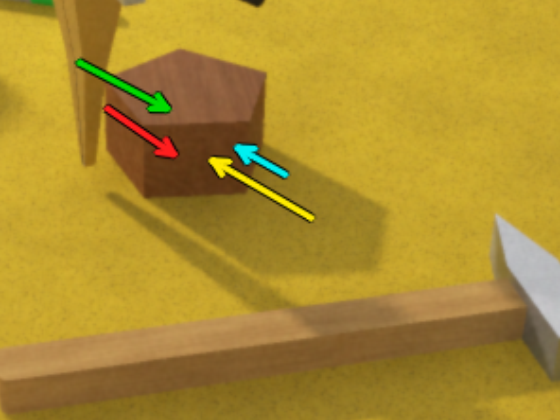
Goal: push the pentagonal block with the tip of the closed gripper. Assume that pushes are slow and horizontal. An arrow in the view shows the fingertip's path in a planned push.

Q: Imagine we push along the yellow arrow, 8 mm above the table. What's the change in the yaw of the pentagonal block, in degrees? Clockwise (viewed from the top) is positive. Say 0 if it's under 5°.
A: 0
